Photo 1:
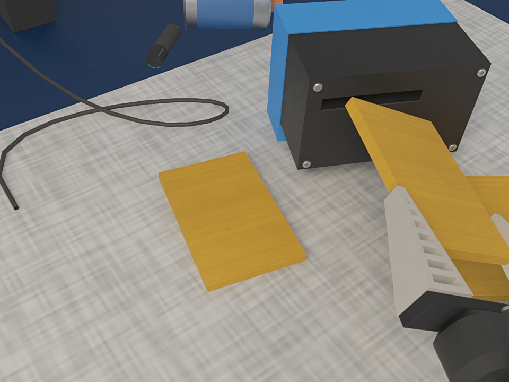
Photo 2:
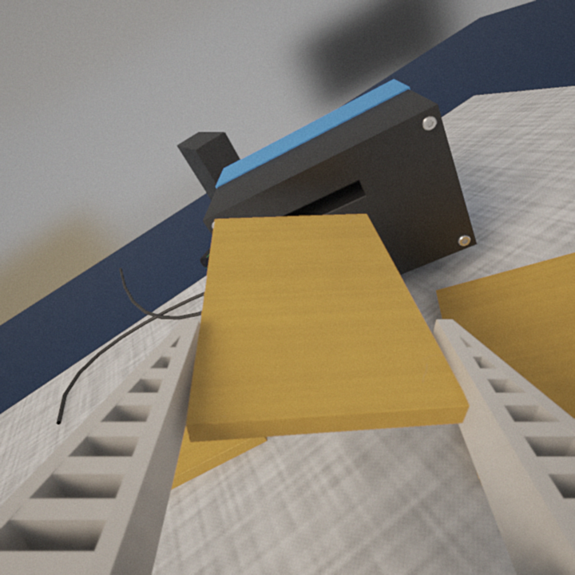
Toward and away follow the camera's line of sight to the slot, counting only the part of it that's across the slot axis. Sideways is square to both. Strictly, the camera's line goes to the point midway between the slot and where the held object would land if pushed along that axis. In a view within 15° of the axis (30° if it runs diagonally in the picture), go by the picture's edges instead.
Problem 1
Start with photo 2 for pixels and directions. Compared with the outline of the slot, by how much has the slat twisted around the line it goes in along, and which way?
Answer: Clockwise, 26.7°.
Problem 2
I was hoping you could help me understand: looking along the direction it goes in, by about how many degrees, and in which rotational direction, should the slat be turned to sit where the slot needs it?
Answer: 26.7° counterclockwise
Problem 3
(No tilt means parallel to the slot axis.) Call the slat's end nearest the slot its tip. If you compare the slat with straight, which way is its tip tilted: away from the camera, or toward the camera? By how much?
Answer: Toward the camera, 3.3 degrees
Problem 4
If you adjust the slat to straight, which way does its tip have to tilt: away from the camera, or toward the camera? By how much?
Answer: Away from the camera, 3.3 degrees
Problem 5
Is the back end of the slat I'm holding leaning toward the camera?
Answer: No.
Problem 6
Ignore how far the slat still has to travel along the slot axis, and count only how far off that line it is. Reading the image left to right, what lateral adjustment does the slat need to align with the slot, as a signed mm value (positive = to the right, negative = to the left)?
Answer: +3.8 mm
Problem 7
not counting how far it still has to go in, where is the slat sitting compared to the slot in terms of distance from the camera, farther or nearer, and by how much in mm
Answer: nearer, 8.0 mm
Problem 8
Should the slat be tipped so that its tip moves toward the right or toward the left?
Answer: Its tip should move toward the right.
